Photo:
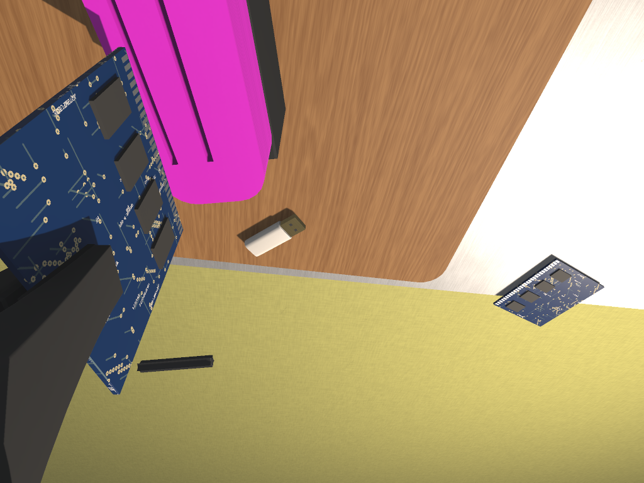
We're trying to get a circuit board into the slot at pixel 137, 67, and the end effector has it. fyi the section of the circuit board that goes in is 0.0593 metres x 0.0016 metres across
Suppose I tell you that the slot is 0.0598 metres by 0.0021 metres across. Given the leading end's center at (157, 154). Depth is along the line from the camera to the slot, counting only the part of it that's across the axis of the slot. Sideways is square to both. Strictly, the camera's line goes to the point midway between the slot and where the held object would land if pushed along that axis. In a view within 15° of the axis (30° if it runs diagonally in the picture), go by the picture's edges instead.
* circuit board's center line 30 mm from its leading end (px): (119, 217)
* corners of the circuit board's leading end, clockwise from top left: (120, 50), (126, 50), (182, 227), (178, 227)
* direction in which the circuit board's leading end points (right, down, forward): [-0.03, -0.68, 0.73]
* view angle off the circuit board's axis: 36 degrees
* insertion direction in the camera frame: [-0.01, -0.65, 0.76]
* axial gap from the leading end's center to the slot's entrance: 6.7 mm
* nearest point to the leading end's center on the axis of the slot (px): (127, 75)
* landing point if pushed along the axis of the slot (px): (164, 144)
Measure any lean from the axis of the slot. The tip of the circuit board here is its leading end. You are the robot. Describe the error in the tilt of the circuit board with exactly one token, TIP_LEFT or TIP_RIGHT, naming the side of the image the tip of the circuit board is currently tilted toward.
TIP_LEFT
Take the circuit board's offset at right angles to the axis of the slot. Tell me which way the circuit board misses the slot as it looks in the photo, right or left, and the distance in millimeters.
Right, 18.0 millimeters
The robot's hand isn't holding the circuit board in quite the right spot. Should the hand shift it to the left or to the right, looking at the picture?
It should shift it to the left.
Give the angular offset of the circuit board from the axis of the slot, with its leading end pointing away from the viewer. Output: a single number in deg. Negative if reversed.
-1
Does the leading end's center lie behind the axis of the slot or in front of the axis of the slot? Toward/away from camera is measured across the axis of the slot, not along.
behind
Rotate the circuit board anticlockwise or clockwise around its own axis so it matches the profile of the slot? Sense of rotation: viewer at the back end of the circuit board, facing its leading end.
anticlockwise
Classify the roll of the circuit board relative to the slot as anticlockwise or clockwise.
clockwise
